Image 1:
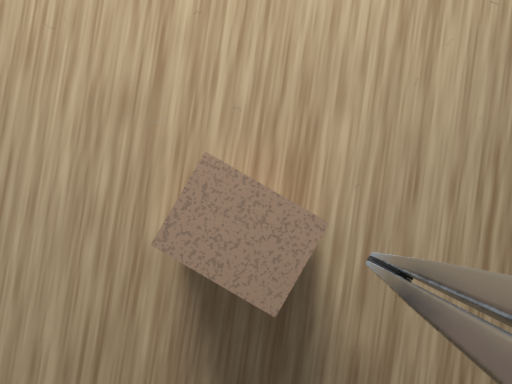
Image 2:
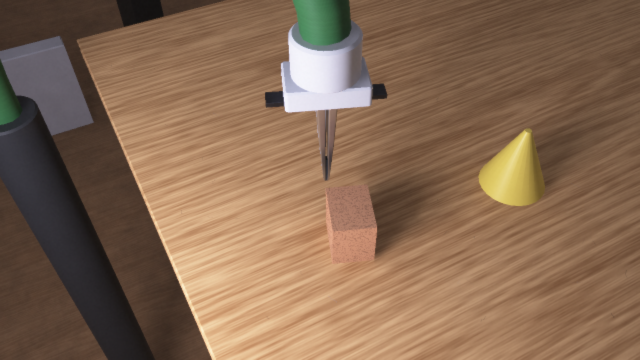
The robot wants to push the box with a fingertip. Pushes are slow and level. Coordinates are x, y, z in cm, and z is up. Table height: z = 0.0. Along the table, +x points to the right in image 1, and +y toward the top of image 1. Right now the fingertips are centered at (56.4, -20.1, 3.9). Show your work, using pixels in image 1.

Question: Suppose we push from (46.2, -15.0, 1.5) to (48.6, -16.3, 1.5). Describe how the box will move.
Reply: Center of mass: (242, 228)
Path: (180, 163) to (220, 186)
Looking along the push, its line passes 1.3 cm left of the center of mass.
Pushing on the left turns it clockwise.
Answer: It slides, and turns clockwise by about 5° (seen from above).
